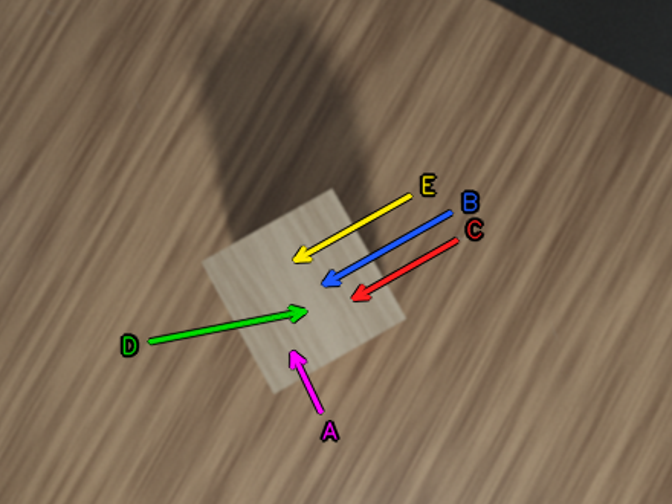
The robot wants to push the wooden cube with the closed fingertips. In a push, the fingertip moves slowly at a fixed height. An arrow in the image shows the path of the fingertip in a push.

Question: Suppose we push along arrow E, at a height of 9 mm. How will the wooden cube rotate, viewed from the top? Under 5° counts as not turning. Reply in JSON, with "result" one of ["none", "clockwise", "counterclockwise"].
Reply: {"result": "counterclockwise"}

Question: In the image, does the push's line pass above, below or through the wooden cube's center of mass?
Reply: Above it

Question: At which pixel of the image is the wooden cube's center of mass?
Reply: (309, 291)

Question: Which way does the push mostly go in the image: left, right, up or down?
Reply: left
